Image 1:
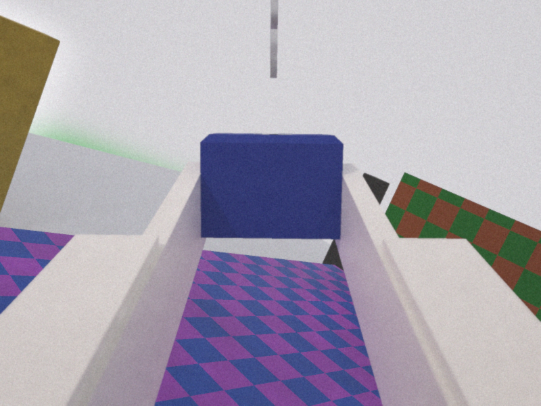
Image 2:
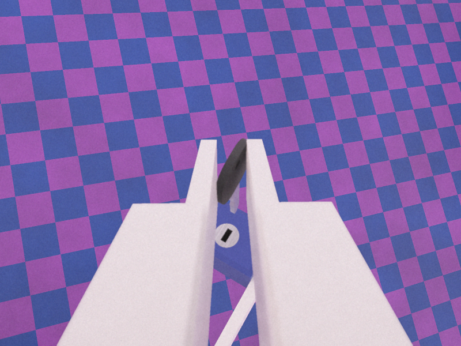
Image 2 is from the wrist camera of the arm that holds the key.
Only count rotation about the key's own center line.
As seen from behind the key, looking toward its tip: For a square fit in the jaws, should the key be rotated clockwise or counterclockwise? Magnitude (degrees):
Counterclockwise, 28.2 degrees
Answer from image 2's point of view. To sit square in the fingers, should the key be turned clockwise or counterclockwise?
Counterclockwise
